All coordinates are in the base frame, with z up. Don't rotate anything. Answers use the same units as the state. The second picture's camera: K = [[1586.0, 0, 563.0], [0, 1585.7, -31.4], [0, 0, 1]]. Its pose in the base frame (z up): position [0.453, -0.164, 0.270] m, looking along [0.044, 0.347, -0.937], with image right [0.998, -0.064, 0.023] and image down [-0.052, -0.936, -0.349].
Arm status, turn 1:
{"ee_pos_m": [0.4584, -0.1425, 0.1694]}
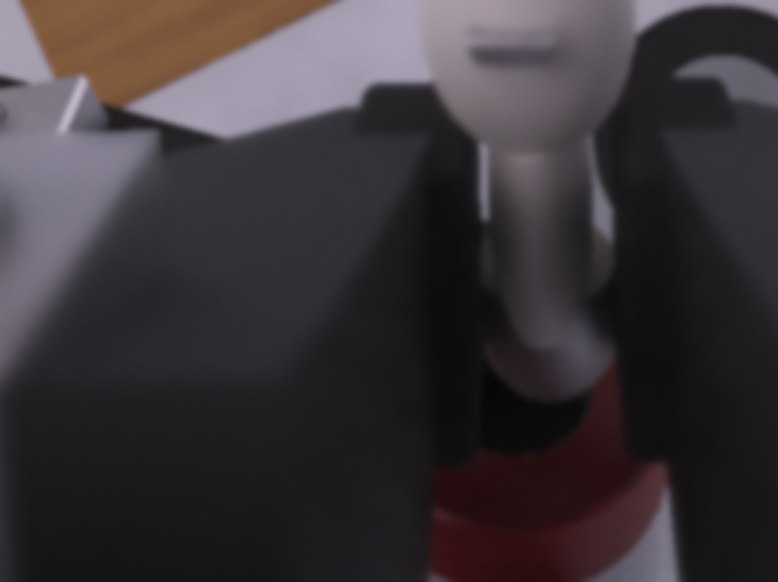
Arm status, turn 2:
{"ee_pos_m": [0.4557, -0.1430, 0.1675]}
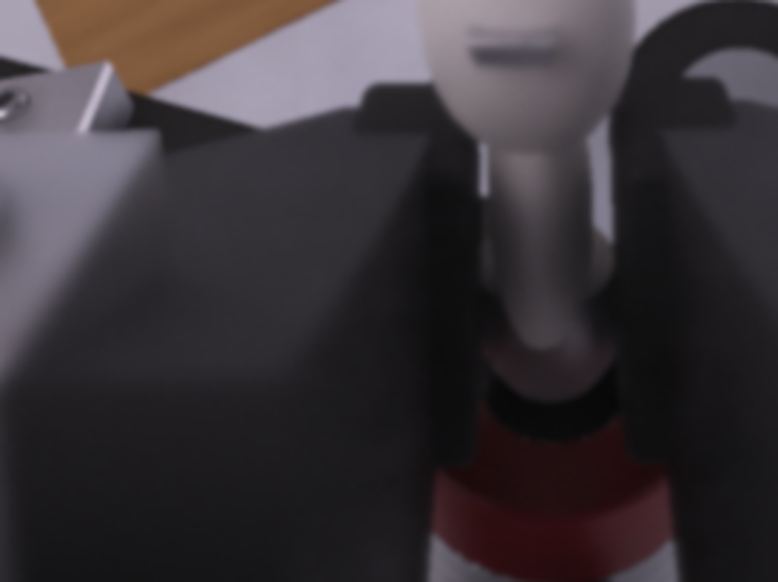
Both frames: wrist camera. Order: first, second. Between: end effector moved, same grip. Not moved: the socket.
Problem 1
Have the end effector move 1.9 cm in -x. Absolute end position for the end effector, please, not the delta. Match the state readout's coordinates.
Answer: [0.4367, -0.1430, 0.1675]
